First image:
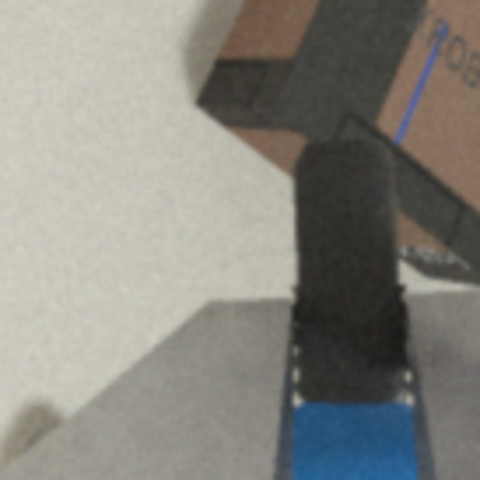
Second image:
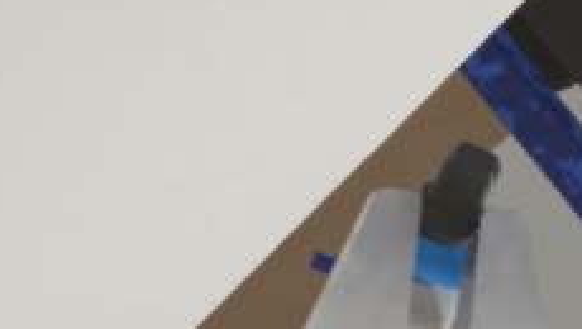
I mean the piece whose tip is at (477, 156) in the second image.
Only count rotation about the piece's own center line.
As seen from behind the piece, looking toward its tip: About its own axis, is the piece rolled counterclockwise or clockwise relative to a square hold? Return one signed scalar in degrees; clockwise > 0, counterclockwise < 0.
-17
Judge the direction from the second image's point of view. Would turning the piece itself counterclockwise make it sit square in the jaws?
yes
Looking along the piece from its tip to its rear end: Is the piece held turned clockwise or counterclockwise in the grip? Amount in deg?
clockwise, 17°
